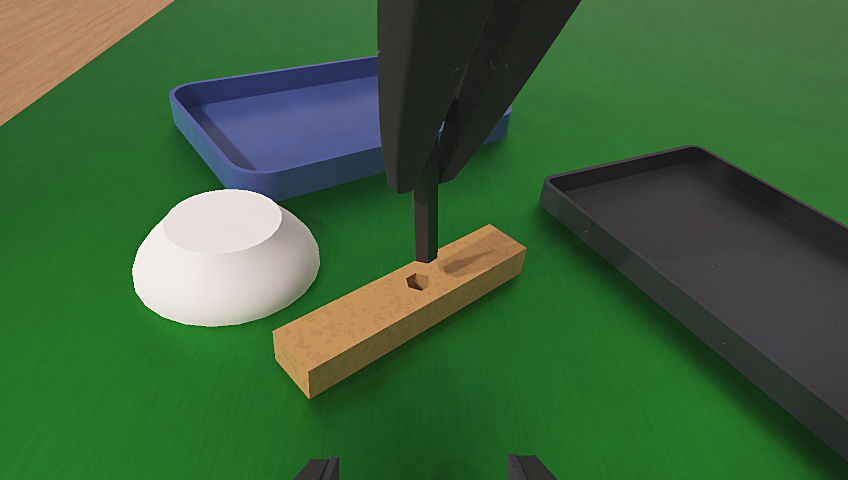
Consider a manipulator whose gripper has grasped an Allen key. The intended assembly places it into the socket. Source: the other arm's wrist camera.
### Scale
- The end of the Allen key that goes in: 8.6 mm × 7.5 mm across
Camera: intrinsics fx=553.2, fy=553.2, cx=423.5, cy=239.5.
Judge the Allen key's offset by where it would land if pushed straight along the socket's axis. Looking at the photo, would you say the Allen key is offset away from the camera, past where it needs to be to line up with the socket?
Yes

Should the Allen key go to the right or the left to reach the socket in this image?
The left

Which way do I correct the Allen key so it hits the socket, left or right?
left

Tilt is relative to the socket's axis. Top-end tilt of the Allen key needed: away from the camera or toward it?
The top end needs tilting 4° away from the camera.

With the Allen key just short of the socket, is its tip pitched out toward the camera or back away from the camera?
Back away from the camera

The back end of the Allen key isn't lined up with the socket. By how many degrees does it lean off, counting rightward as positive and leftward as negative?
-6°
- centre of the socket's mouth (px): (418, 281)
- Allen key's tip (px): (425, 256)
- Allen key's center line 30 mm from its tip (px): (424, 182)
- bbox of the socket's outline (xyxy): [406, 273, 431, 290]
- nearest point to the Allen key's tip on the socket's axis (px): (421, 258)
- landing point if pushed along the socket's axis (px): (422, 279)
